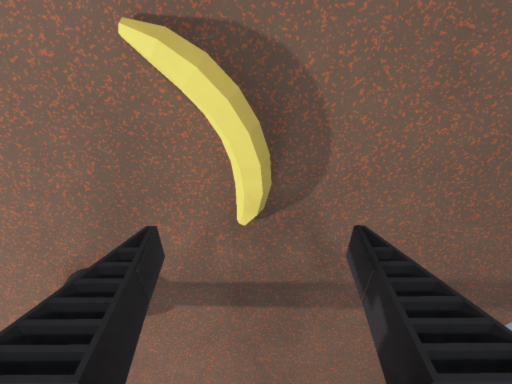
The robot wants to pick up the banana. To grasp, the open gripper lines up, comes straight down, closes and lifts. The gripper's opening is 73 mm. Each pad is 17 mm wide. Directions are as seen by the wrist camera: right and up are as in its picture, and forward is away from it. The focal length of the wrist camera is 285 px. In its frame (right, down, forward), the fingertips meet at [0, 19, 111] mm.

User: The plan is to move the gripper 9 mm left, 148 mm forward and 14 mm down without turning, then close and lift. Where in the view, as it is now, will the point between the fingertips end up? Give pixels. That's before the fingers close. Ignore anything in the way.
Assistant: [246, 229]

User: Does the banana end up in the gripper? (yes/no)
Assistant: no
